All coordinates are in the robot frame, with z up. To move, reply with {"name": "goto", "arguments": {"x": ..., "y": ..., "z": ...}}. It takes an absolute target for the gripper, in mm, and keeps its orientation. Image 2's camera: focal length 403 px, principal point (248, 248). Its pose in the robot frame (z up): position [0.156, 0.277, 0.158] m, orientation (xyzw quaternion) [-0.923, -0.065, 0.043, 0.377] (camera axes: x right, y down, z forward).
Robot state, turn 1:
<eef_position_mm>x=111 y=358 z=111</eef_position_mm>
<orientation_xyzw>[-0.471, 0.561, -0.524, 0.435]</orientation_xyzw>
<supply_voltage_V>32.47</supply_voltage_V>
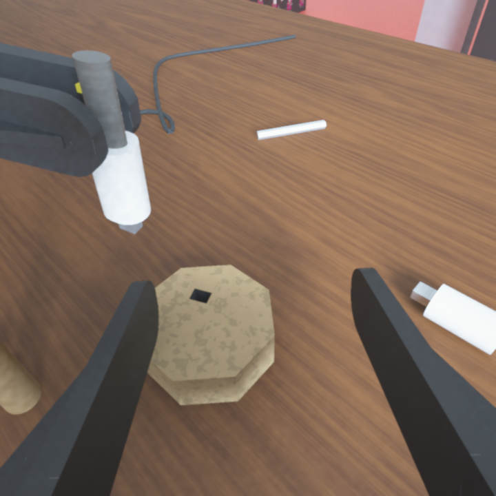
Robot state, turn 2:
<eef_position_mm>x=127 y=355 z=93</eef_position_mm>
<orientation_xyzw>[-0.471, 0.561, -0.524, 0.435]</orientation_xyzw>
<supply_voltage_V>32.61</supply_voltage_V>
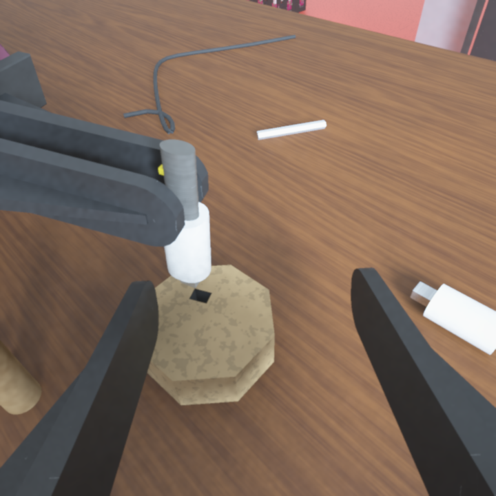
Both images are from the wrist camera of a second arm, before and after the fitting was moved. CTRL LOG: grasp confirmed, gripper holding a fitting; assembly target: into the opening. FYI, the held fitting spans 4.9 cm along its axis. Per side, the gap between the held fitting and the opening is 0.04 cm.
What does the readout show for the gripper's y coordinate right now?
355 mm
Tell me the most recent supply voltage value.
32.61 V
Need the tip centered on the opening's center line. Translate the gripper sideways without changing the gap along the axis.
{"name": "goto", "arguments": {"x": 130, "y": 353, "z": 93}}
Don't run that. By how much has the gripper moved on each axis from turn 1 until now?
x=16 y=-3 z=-18
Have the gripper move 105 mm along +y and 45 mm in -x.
{"name": "goto", "arguments": {"x": 82, "y": 460, "z": 93}}
